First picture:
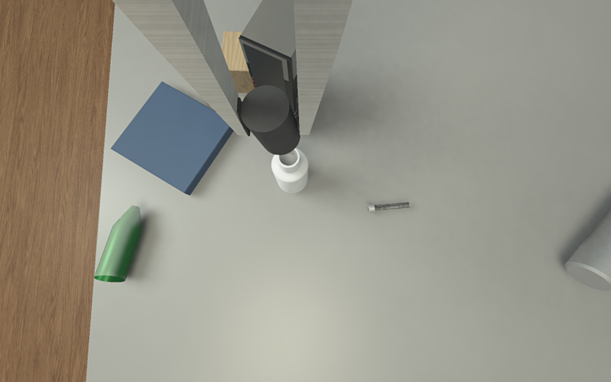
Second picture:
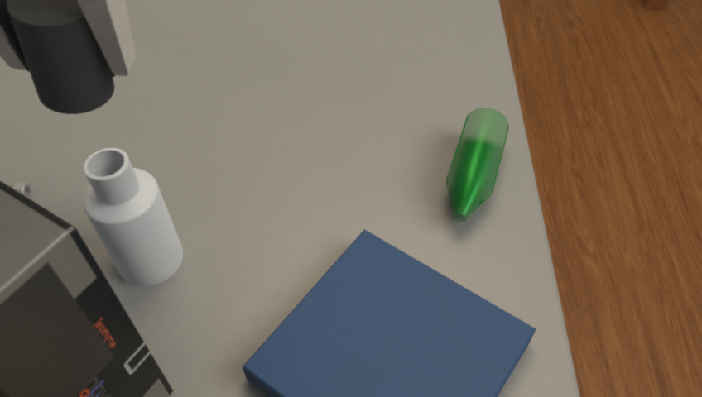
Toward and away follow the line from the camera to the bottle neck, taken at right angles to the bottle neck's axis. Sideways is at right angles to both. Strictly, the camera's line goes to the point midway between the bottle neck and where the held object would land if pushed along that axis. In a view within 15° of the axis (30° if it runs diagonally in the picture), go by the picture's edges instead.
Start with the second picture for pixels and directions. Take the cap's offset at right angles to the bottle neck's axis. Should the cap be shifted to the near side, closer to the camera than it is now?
No
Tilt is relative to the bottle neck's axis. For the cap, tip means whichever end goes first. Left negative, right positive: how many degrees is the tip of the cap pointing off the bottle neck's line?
-7°
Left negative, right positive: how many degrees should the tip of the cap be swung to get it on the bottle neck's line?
7°
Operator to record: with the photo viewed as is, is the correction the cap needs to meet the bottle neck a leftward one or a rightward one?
Leftward
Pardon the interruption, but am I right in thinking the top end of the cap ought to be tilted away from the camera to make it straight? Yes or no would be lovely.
Yes
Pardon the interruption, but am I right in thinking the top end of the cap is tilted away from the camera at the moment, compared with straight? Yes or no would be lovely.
No
